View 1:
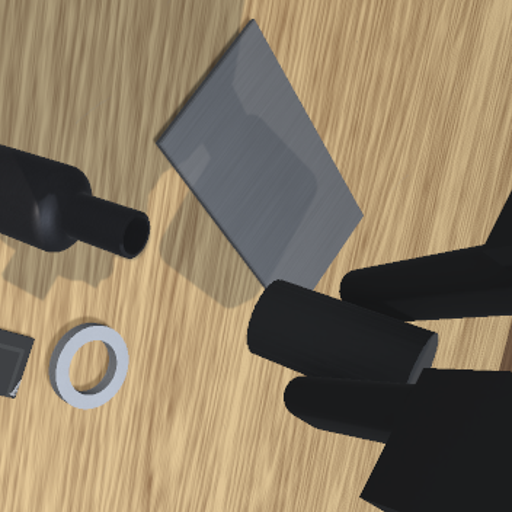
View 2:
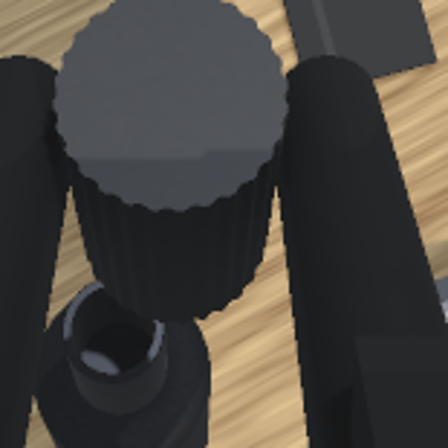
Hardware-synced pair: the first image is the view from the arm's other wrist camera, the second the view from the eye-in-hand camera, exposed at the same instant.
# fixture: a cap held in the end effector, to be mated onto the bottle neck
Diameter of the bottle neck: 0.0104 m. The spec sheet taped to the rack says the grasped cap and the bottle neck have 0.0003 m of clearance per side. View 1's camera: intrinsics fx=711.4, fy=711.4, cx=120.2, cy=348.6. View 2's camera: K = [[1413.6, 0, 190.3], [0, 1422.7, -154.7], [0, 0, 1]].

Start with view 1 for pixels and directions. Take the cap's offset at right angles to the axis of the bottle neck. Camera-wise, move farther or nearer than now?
Farther

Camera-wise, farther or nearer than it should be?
Nearer

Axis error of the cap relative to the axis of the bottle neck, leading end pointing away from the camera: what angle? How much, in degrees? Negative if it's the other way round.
0

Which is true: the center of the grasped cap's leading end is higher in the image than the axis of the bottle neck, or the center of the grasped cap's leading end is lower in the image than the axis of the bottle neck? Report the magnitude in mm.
6.2 mm lower

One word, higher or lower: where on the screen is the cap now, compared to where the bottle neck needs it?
lower
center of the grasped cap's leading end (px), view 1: (267, 316)
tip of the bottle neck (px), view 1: (135, 235)
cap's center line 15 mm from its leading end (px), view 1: (342, 345)
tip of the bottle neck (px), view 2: (113, 328)
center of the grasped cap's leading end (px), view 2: (175, 228)
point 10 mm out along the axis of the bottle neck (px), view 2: (108, 304)
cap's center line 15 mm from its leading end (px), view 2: (173, 166)
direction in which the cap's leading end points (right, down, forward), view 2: [0.00, 0.52, 0.85]
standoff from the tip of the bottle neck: 35.3 mm
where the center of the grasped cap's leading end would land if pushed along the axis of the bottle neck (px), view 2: (178, 331)
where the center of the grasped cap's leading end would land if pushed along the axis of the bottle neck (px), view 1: (120, 261)
